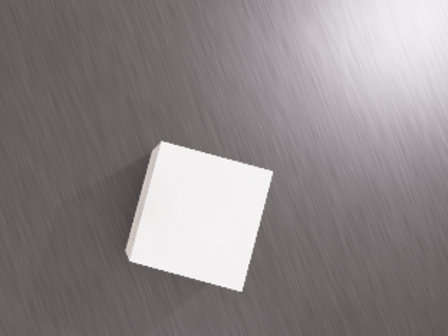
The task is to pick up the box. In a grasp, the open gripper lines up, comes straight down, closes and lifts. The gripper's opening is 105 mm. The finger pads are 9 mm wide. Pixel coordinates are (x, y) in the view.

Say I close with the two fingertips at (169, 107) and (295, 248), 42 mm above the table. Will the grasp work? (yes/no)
no
